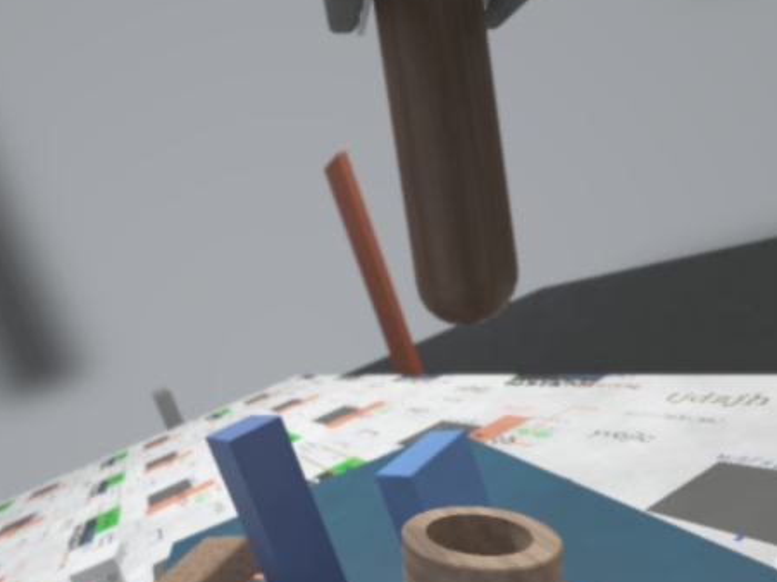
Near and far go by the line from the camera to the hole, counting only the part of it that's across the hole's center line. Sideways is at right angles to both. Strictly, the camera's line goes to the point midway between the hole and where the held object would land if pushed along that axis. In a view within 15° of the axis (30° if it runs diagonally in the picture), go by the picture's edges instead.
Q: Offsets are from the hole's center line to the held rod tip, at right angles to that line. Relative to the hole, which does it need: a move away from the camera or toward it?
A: toward
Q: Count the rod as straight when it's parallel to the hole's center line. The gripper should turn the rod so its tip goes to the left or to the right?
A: So the tip goes to the left.
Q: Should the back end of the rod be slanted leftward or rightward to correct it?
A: It should be slanted rightward.
